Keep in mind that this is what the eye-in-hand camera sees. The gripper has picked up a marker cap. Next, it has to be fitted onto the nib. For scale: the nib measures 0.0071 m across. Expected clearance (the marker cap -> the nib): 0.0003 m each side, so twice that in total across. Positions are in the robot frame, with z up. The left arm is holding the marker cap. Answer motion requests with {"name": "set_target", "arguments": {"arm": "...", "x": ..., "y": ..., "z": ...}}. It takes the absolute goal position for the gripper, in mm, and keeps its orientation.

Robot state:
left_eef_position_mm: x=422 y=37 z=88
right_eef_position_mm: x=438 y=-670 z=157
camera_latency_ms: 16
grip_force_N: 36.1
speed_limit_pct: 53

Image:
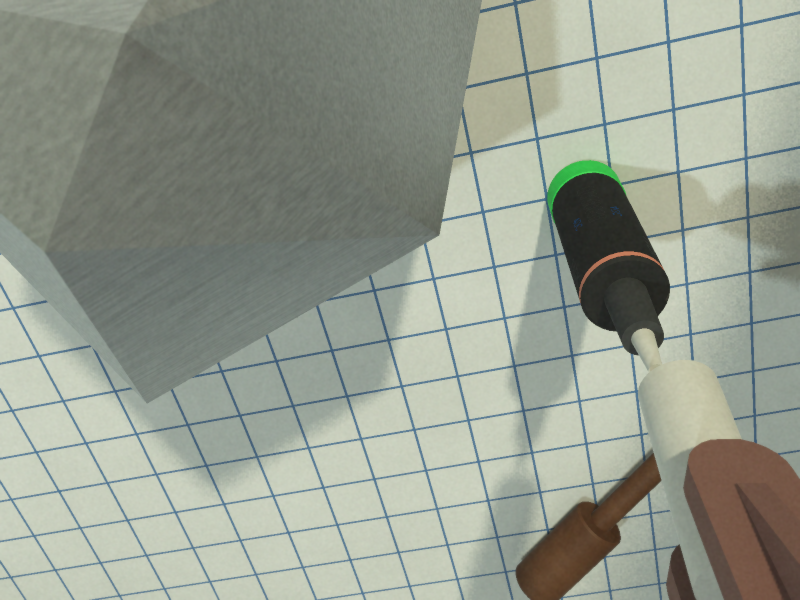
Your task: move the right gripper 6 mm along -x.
{"name": "set_target", "arguments": {"arm": "right", "x": 432, "y": -670, "z": 157}}

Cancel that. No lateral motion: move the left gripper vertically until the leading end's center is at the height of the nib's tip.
{"name": "set_target", "arguments": {"arm": "left", "x": 422, "y": 37, "z": 81}}
